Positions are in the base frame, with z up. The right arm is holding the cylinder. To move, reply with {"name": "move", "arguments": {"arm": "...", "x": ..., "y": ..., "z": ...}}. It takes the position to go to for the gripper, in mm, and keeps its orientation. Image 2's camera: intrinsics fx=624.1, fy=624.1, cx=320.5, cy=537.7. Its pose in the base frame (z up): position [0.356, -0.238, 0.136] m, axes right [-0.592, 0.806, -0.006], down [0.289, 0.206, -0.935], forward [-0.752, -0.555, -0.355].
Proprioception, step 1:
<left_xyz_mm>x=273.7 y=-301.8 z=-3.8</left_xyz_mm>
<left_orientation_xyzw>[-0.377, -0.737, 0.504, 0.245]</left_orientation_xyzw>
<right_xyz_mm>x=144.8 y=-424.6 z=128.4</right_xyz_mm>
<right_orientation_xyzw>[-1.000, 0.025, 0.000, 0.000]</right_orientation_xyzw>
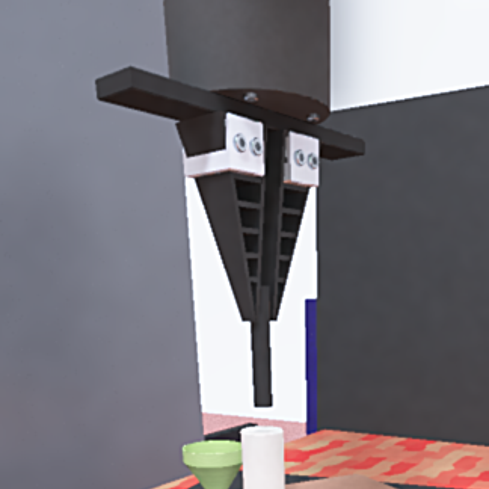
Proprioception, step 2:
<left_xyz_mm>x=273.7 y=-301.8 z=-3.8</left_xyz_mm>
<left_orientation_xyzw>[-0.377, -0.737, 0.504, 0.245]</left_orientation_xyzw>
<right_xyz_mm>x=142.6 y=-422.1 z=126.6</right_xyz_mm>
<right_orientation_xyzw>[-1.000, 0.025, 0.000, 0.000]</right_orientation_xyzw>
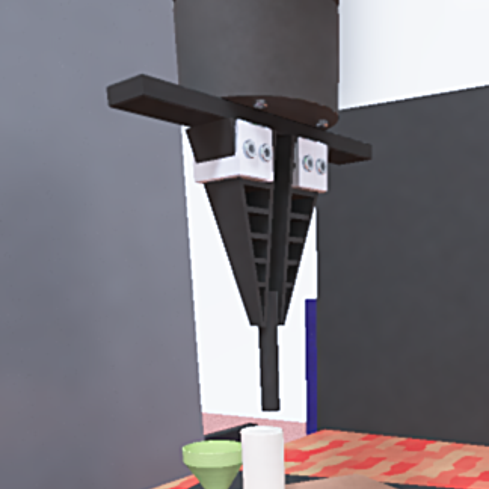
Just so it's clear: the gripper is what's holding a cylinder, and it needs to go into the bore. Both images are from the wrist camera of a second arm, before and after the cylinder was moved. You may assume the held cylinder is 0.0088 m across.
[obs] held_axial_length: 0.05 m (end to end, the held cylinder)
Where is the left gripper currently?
x=273.7 y=-301.8 z=-3.8
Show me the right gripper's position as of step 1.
x=144.8 y=-424.6 z=128.4
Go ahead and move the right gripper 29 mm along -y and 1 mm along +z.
{"name": "move", "arguments": {"arm": "right", "x": 142.6, "y": -451.1, "z": 127.6}}
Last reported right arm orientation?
[-1.000, 0.025, 0.000, 0.000]
